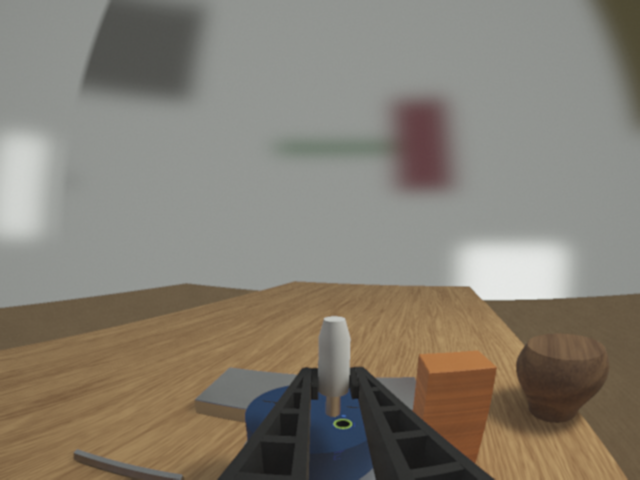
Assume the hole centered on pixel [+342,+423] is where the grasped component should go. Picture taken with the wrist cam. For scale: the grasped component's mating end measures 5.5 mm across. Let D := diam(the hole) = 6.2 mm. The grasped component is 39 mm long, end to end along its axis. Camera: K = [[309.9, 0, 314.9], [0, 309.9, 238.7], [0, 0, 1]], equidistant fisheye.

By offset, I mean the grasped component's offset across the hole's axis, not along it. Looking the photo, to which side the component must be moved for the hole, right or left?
Right
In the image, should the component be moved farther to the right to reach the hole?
Yes
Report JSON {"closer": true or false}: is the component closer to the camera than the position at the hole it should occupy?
{"closer": true}
